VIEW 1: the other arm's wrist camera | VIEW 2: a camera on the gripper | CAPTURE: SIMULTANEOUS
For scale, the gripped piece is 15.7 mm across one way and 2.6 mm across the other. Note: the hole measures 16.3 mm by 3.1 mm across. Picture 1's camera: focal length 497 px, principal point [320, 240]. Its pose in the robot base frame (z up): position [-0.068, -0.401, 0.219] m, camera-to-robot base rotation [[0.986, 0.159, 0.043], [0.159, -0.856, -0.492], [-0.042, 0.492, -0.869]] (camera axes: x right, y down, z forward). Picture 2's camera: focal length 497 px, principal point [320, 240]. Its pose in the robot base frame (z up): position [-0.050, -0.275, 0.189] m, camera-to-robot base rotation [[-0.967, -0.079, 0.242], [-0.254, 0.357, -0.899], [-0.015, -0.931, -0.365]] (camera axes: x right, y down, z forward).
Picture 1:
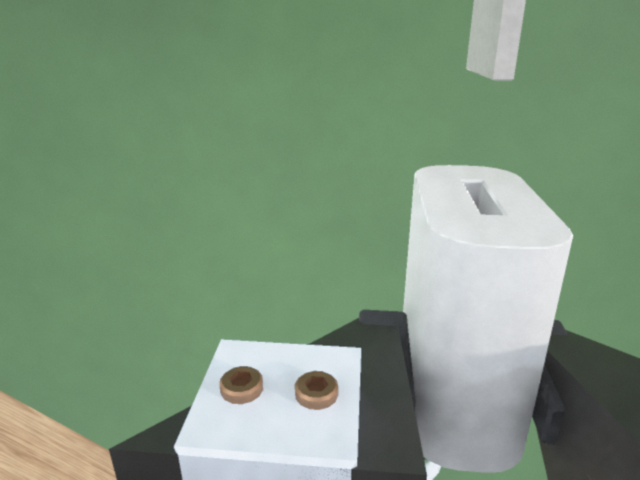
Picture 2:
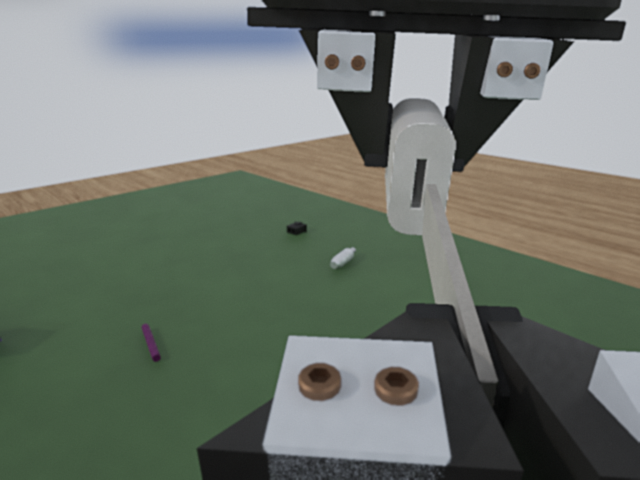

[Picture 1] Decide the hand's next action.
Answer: Turn the gripped piece 3 degrees clockwise, as seen from its tail end. Move the gripped piece 2 mm right. Then push it straight in.
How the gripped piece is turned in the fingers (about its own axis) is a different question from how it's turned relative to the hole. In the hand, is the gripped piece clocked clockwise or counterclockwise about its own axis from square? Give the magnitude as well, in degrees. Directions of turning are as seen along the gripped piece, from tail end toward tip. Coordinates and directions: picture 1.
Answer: 0 degrees
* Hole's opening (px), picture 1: [482, 195]
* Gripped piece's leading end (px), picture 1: [487, 74]
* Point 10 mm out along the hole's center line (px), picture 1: [491, 130]
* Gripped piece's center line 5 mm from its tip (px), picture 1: [492, 36]
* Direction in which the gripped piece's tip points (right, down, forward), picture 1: [0.00, 0.92, 0.40]
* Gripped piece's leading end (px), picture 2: [428, 210]
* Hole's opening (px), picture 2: [418, 184]
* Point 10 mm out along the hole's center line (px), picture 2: [421, 196]
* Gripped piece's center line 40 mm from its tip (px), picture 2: [447, 286]
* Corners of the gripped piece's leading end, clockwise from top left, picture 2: [426, 183], [436, 183], [431, 235], [422, 234]
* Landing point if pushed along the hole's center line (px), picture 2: [423, 187]
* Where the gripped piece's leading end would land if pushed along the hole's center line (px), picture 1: [471, 193]
